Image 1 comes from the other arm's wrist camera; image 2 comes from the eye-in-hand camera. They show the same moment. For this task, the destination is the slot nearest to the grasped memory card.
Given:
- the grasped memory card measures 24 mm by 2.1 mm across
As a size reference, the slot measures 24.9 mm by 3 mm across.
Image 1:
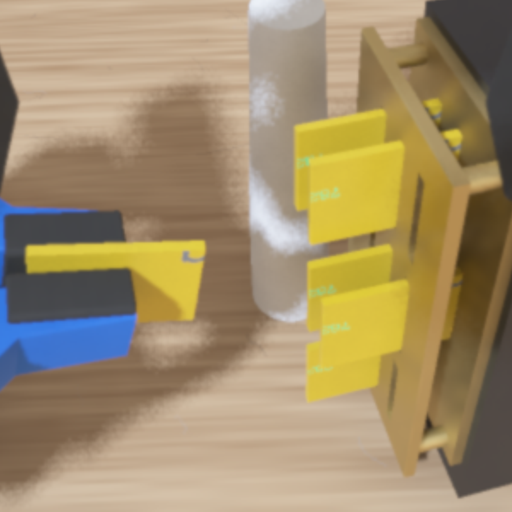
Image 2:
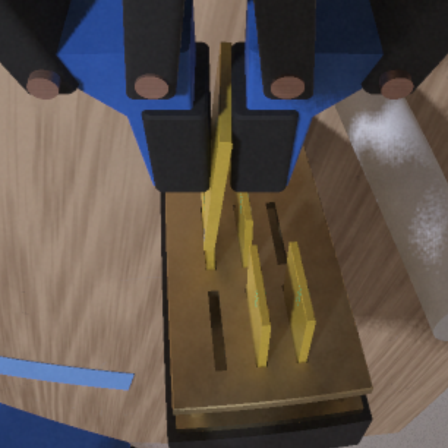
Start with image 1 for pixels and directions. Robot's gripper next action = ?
Swing the grasped memory card's back end 9.8° down in the image and 4.5° away from the camera, pivoting on its leading end. Twist it 5.1° counterclockwise, as seen from its back end. Shift the grasped memory card 2.7 mm up in the image and 2.3 mm towards the camera. Then slide it straight in.
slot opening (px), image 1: (415, 221)
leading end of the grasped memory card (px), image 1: (199, 282)
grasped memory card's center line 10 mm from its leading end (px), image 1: (147, 284)
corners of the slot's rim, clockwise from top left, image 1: (418, 172), (424, 183), (412, 266), (407, 255)
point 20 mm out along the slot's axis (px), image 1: (320, 241)
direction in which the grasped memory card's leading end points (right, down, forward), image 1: [0.98, 0.00, 0.20]
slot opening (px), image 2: (217, 329)
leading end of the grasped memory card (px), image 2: (210, 200)
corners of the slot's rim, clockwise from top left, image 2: (207, 291), (218, 290), (227, 370), (215, 371)
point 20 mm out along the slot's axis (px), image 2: (216, 285)
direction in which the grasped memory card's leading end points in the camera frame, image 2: [-0.10, 0.68, 0.73]
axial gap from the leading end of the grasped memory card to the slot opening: 44.8 mm
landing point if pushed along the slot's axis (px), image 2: (213, 318)
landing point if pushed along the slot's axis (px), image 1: (415, 235)
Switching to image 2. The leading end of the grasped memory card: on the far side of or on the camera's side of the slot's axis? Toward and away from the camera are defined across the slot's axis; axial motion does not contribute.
far side
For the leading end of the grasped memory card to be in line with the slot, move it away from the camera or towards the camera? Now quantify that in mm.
3.5 mm towards
